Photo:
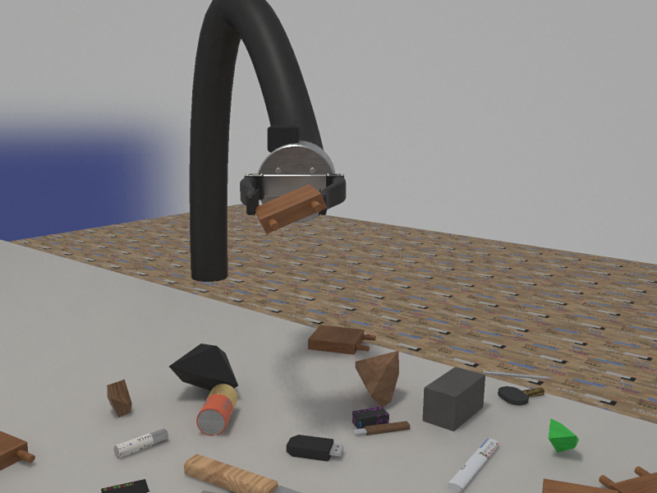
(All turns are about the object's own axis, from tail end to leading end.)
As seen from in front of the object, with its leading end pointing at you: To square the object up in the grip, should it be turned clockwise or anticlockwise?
clockwise

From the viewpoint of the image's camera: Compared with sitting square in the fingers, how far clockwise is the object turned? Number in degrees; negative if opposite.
-21
